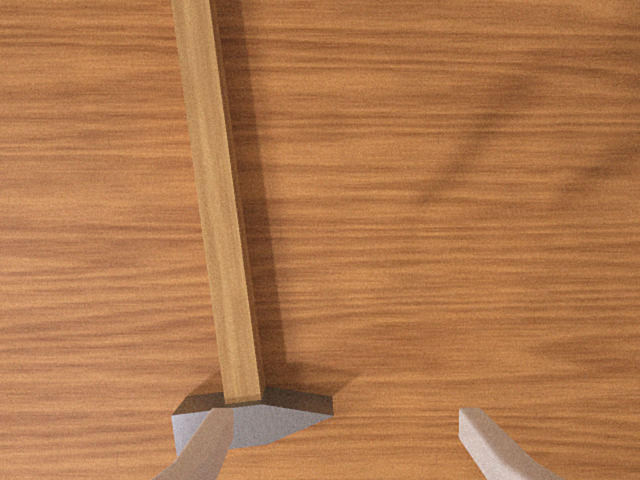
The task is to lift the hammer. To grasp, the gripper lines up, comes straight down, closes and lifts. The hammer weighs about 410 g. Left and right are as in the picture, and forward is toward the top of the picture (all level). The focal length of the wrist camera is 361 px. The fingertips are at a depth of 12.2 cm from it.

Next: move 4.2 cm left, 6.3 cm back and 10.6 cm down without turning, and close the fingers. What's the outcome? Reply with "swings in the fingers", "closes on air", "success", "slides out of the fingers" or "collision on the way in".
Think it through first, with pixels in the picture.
Open fingertips: (207, 430) and (327, 430)
Their height above the table: 0.9 cm
Way in: a finger hits the hammer at (186, 437).
Answer: collision on the way in
